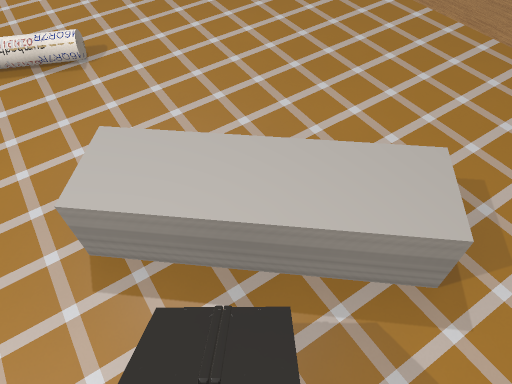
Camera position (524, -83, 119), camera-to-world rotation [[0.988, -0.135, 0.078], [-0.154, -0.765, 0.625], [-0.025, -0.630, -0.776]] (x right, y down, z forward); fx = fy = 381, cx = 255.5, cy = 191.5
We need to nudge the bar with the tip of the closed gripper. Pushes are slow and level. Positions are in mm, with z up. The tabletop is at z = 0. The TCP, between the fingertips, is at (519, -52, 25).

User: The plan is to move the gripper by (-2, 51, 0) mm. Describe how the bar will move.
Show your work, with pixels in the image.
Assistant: The push goes from (224, 339) to (202, 183).
In the image, it goes mostly up.
The center of mass is at (260, 203). Projected to the push's height, it's at (260, 184).
The push's line passes left of the center of mass.
Pushing up, left of the center of mass, turns it clockwise.
Answer: It slides, and turns clockwise by about 15° (seen from above).
